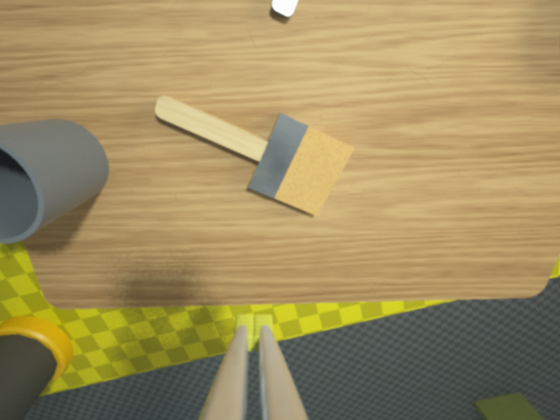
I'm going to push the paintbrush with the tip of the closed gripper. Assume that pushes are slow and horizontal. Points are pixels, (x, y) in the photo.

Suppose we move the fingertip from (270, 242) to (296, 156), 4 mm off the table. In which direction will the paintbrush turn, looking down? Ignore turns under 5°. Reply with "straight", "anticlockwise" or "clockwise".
anticlockwise
